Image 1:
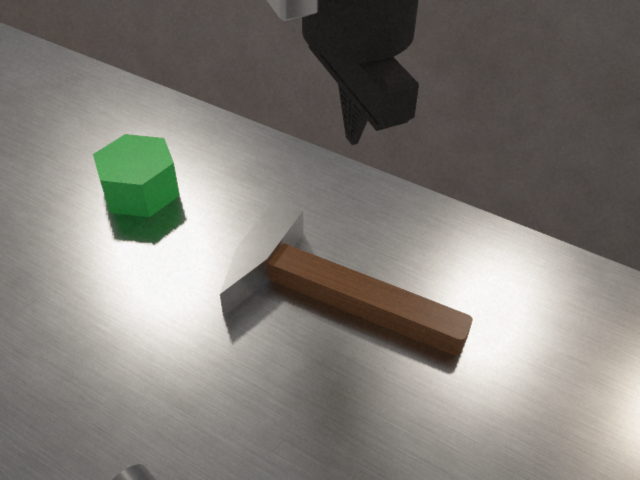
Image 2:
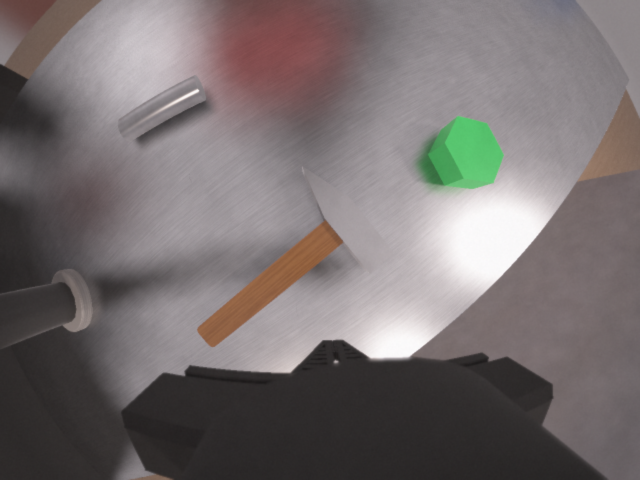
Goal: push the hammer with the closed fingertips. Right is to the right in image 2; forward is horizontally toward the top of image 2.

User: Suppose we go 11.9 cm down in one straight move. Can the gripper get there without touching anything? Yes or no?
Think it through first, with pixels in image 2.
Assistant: Path of the gripper's tip: [332, 344] to [323, 295]
Height above the table: 13.3 cm to 1.5 cm
Nothing is in the way.
Answer: Yes
